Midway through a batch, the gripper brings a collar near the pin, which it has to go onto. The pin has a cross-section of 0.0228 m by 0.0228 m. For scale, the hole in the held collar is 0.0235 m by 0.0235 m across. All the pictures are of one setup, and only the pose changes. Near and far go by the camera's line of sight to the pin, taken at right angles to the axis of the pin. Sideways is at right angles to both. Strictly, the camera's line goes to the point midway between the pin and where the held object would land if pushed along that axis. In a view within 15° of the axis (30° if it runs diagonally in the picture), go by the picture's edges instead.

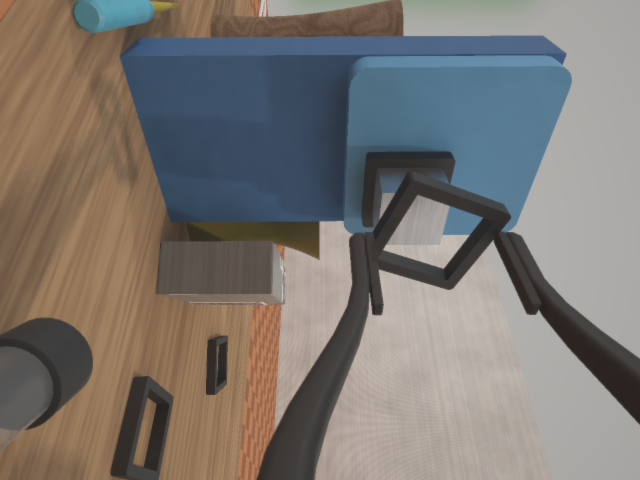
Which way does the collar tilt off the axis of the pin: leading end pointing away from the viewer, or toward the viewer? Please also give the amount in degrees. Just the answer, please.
Away, 3°
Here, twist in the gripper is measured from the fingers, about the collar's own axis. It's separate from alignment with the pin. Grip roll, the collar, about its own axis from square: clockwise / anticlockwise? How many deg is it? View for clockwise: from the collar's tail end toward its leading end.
Clockwise, 21°
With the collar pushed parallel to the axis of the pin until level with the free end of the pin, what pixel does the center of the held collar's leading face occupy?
[418, 191]
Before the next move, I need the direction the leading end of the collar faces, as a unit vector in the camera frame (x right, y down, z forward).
[0.00, -0.63, 0.78]
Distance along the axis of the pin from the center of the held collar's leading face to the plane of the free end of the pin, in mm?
19.3 mm

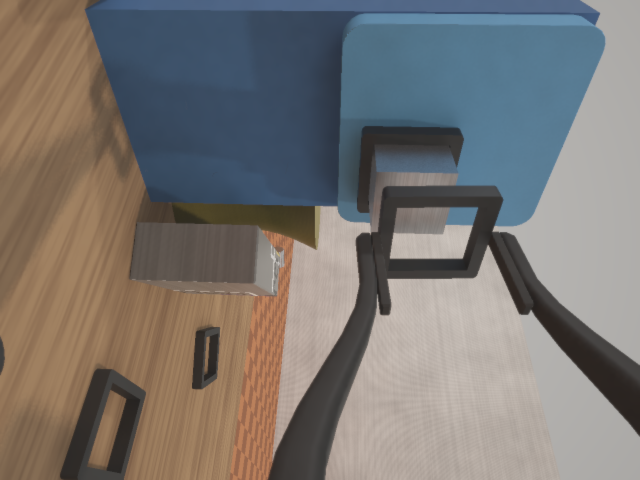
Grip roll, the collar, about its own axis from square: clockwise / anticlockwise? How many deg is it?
0°
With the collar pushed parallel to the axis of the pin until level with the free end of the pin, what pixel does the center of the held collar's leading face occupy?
[426, 211]
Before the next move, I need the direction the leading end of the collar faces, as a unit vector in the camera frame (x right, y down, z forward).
[0.00, -0.66, 0.75]
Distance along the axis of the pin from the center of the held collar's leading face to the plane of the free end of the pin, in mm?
8.0 mm
